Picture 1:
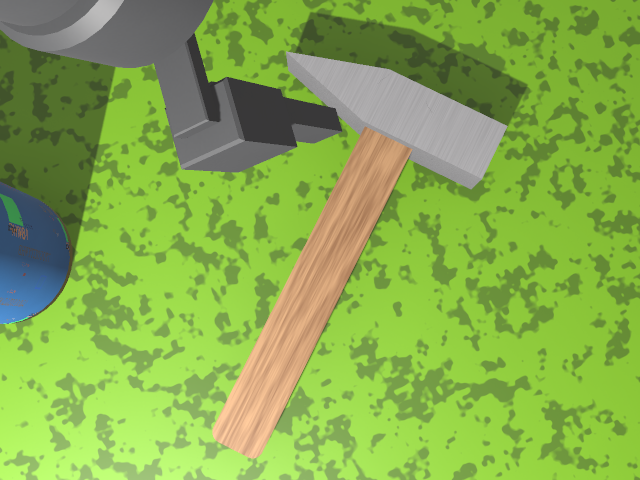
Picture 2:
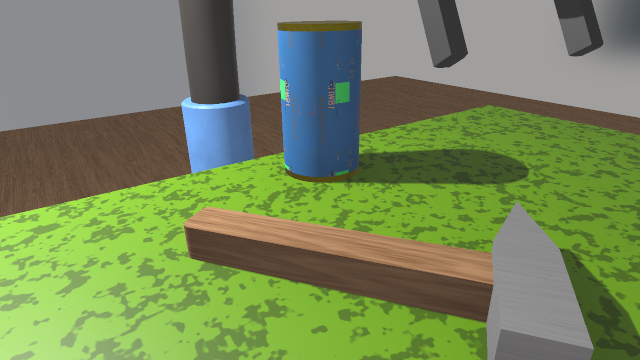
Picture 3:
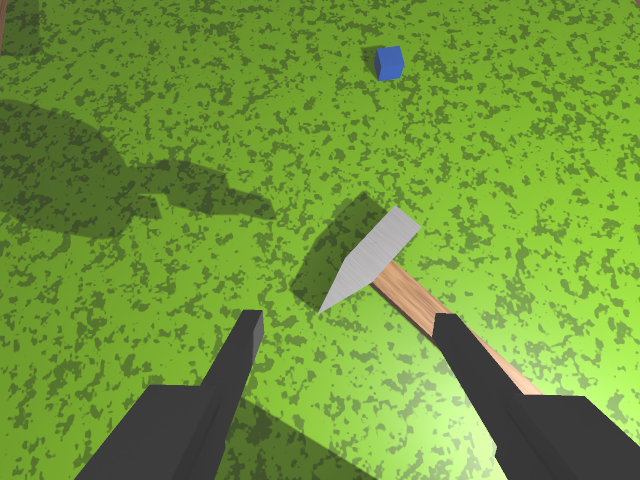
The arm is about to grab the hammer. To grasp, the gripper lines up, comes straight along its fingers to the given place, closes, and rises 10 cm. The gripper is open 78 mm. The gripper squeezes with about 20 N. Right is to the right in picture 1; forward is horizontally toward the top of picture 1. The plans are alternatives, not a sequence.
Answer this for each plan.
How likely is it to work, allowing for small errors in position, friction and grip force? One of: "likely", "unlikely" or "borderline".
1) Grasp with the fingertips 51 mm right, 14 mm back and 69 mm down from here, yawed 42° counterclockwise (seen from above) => unlikely
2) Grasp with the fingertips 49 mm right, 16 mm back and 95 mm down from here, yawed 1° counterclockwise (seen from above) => borderline
